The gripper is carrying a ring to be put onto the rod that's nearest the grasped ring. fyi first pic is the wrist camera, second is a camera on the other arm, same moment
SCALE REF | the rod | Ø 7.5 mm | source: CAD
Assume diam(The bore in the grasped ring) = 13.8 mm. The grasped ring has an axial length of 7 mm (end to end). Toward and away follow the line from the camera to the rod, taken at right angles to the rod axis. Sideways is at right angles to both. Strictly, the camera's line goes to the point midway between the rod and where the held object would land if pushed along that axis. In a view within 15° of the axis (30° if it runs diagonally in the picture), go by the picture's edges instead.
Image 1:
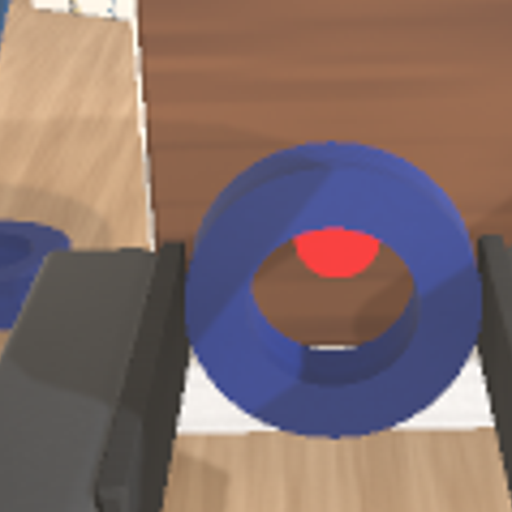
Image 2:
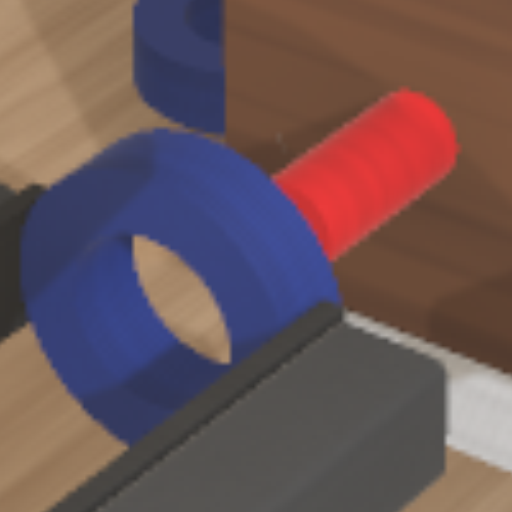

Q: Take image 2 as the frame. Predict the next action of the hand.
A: It's lined up and straight, so slide it straight on.
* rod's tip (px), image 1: (337, 239)
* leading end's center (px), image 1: (332, 276)
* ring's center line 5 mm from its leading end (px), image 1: (332, 299)
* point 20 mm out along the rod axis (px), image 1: (340, 334)
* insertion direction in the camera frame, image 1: [0.00, -0.45, 0.89]
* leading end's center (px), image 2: (210, 278)
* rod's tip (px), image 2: (288, 229)
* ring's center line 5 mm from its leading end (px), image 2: (167, 310)
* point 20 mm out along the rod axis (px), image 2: (117, 355)
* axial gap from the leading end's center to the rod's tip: 8.7 mm
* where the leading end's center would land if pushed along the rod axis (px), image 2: (282, 226)
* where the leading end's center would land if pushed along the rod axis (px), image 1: (331, 238)
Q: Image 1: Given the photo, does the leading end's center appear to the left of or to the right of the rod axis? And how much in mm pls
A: 0.5 mm left
